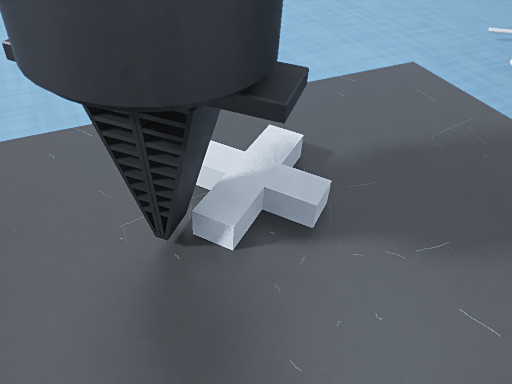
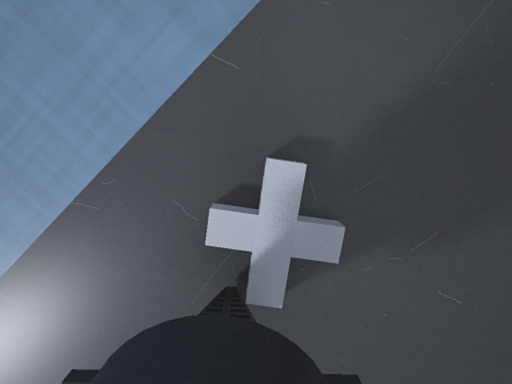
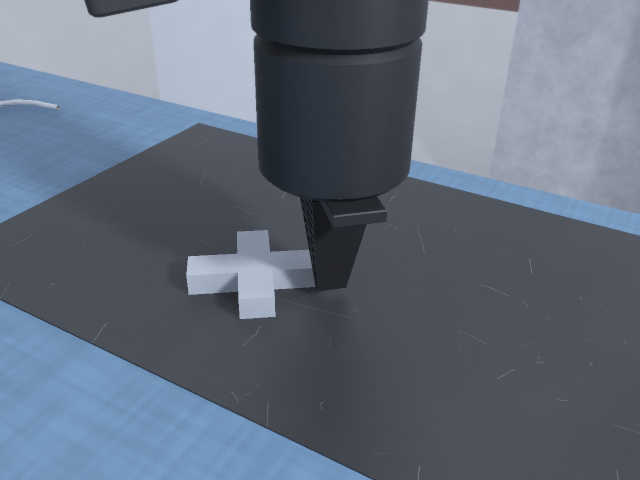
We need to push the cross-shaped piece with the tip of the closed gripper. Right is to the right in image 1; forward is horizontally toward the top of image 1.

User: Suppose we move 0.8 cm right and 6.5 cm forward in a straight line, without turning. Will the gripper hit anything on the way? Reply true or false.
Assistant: true
